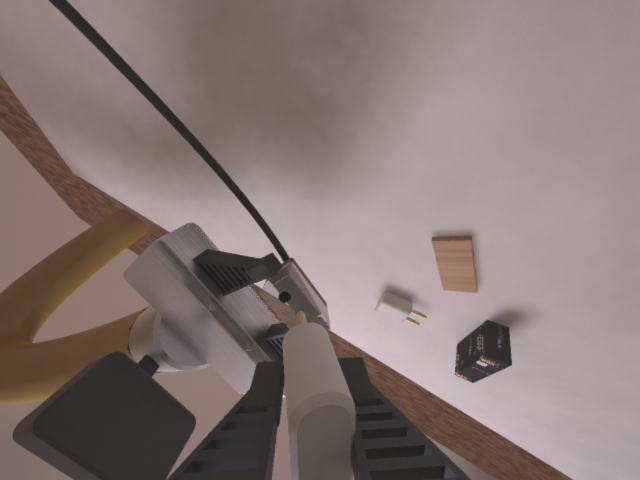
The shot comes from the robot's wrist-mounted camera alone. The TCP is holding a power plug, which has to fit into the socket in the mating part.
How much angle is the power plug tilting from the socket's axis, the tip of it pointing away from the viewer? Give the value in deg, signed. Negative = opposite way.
2
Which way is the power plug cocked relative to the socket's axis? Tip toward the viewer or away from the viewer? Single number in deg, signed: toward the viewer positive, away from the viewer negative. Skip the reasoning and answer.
-2
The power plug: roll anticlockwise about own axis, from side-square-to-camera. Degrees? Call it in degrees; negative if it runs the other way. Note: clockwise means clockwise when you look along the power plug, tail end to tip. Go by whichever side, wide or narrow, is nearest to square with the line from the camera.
-8
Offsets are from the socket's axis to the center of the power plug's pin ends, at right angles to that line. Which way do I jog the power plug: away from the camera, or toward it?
toward
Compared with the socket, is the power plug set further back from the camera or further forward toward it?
Further back
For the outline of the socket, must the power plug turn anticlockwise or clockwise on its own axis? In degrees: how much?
Anticlockwise, 33 degrees
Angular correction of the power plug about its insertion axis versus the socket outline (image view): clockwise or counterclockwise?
counterclockwise
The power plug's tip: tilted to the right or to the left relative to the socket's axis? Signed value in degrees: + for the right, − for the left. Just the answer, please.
-8
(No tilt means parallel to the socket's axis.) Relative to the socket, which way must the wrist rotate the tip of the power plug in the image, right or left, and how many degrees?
Right, 8 degrees
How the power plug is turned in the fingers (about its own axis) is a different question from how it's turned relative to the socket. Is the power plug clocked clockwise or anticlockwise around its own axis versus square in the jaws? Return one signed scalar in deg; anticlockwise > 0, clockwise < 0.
0
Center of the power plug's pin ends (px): (300, 334)
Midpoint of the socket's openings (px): (296, 312)
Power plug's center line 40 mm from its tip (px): (318, 425)
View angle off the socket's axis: 32 degrees
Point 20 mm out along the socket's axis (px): (294, 341)
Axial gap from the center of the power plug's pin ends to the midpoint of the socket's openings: 8 mm
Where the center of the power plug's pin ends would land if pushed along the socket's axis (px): (300, 323)
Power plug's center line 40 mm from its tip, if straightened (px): (296, 431)
